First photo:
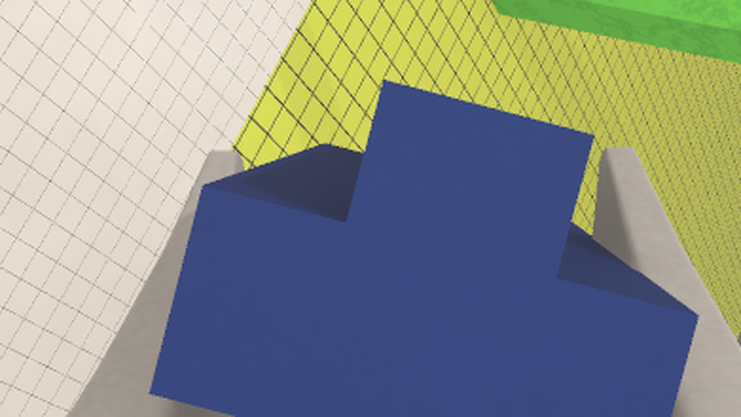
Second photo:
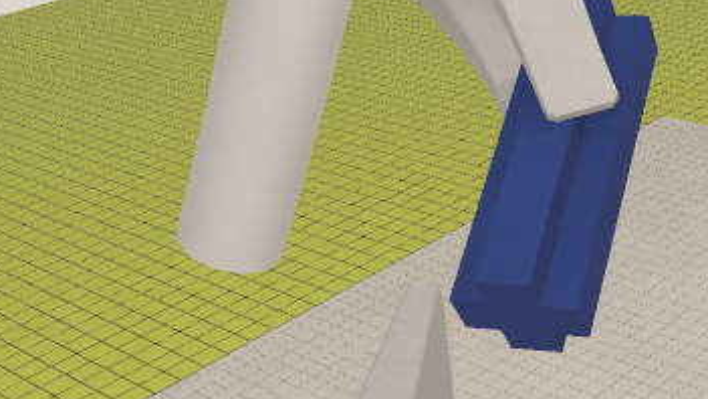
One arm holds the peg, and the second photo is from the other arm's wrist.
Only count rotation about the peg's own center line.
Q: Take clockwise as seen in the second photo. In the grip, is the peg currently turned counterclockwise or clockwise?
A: counterclockwise
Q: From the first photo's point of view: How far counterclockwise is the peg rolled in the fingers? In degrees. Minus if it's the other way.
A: -15
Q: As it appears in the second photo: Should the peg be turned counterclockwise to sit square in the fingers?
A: no
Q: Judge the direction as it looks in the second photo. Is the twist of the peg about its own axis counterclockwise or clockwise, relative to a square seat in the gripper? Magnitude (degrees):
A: 15° counterclockwise
